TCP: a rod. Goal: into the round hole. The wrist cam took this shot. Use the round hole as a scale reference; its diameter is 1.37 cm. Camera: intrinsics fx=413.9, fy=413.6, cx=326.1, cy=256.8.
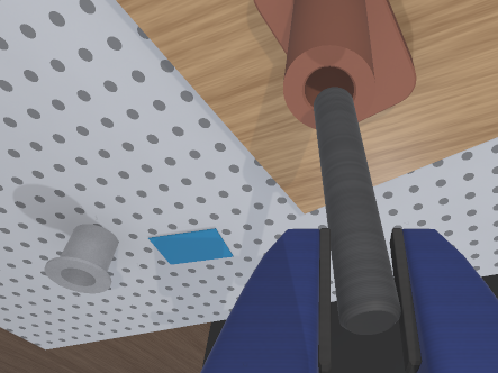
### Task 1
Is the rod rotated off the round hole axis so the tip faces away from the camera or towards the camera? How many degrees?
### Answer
0°
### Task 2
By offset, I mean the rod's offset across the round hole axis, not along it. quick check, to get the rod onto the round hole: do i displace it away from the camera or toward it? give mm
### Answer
away from the camera, 2 mm
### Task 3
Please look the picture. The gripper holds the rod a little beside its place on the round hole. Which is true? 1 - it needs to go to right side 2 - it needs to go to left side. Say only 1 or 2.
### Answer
2
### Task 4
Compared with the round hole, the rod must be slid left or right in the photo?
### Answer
Left
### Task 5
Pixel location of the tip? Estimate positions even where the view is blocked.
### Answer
[333, 103]
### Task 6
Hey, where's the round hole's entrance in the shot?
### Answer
[329, 92]
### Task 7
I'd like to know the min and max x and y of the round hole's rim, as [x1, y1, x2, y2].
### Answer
[304, 67, 354, 113]
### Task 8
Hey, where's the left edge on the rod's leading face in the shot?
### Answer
[317, 104]
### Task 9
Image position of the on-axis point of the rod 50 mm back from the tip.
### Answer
[359, 253]
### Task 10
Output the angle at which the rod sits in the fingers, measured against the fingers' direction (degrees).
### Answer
5°
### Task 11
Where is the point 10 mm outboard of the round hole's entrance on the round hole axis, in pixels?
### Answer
[329, 113]
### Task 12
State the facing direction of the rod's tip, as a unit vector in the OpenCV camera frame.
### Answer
[-0.09, -0.79, 0.61]
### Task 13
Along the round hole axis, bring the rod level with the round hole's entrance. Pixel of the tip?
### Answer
[333, 86]
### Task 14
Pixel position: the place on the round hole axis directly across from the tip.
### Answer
[329, 108]
